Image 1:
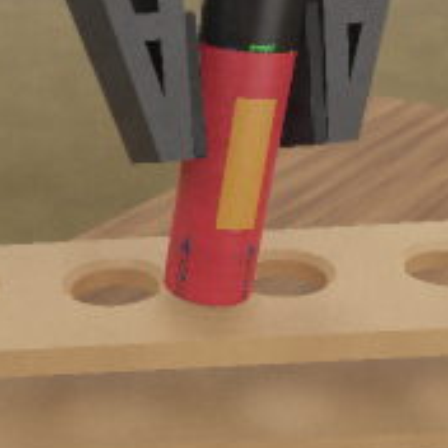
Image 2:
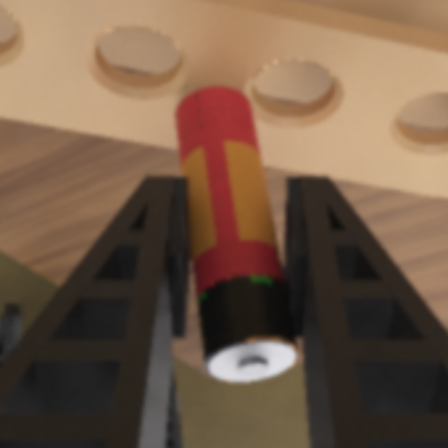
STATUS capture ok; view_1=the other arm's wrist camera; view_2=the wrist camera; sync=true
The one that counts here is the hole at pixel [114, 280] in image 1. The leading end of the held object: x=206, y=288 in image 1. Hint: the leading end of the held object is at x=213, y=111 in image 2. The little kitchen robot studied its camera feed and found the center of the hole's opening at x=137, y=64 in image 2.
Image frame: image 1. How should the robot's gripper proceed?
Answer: Swing the held object's rear end 9 degrees left and 3 degrees towards the camera, pivoting on its tip. Shift the held object 15.3 mm left and 6.6 mm away from the camera. Then guide it straight in.
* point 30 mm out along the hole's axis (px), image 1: x=102, y=108
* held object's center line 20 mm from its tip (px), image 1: x=226, y=170
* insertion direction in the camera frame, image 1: [0.07, 0.88, 0.48]
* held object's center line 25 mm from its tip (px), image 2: x=230, y=223
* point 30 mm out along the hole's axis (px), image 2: x=117, y=205
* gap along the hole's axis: 1.2 mm
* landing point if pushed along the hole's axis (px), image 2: x=213, y=106
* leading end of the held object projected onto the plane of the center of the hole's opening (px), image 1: x=206, y=295
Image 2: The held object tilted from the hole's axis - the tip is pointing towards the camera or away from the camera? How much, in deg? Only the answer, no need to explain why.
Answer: 1 degree away
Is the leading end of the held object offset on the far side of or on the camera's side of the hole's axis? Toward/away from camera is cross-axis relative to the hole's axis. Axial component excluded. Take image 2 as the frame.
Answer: far side
